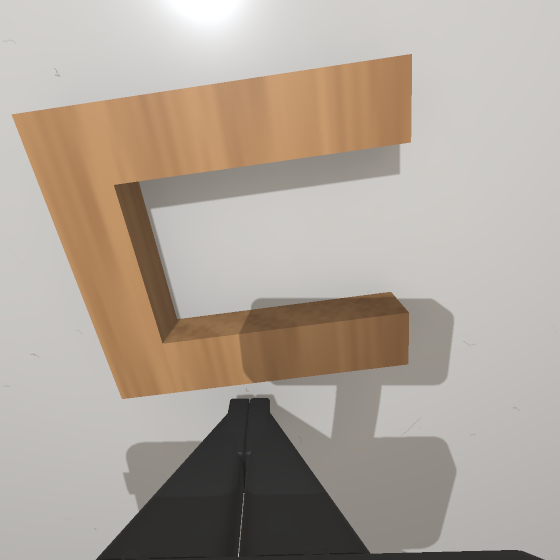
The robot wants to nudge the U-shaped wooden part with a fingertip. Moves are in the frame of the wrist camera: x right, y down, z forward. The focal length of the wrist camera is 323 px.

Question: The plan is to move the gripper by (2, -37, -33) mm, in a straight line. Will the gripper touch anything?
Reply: Yes

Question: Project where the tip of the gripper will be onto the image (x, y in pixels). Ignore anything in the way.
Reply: (247, 330)
